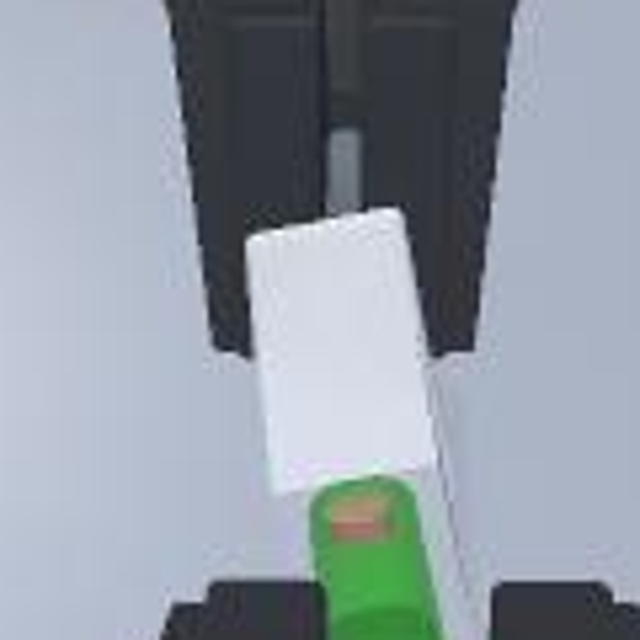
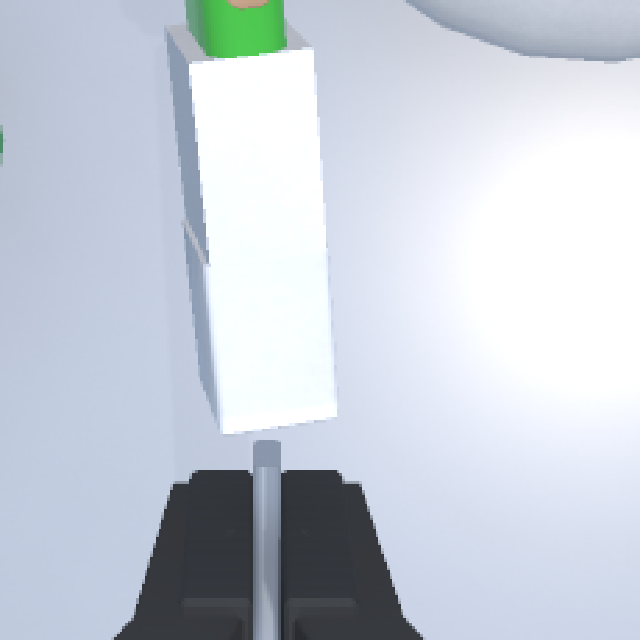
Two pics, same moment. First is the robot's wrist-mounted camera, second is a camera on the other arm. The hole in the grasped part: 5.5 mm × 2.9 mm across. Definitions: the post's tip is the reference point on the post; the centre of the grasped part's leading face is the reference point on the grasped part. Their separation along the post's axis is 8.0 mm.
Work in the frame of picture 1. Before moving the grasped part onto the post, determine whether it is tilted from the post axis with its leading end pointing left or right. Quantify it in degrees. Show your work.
Leading end at (339, 304)
30 mm back along its center line: (376, 570)
If it were straight, that would be at (331, 543)
The difference has a component of 45.4 px right
At about 17.64 px/mm, that's 45.4 / 17.64 = 2.6 mm
Its back end leans asin(2.6 / 30) = 5° that way, so its leading end points left
=> Left, 5 degrees

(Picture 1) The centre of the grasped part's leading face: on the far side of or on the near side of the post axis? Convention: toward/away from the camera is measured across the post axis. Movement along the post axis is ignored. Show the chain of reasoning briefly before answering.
Picture 1: leading end at (339, 304), post at (341, 306)
Picture 2: leading end at (267, 398), post at (267, 453)
Let g be the gap along the axis, d the offset away from picture 1's camera, and s the offset to the right in picture 1
s ≈ -0.1 mm
In picture 1 it looks -0.1 mm out along the axis: 0.45 g + 0.89 d = -0.1
In picture 2 it looks 4.8 mm out along the axis: 0.86 g + 0.51 d + 0.01 s = 4.8
Solving: g = 8.1 mm, d = -4.2 mm
=> Near side

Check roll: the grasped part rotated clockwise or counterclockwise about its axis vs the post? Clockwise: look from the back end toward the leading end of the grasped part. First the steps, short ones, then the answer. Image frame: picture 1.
Across its leading end, its midline runs from (262, 319) to (417, 289)
Matched to the post, that would run from (260, 307) to (418, 301)
So it's rolled about 10° counterclockwise
=> Counterclockwise

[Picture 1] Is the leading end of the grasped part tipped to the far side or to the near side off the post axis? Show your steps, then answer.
If it were straight, the grasped part would be seen about 27° from end-on
It's seen about 30° from end-on
Its back end leans 30 - 27 = 3° to the far side, so its leading end points to the near side
=> Near side
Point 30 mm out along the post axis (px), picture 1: (333, 533)
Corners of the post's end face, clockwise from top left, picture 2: (253, 439), (280, 439), (281, 467), (253, 467)
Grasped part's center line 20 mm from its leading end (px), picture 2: (247, 175)
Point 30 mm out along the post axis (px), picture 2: (268, 138)
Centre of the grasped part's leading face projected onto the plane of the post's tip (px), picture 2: (267, 476)
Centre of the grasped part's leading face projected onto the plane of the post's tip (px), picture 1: (341, 250)
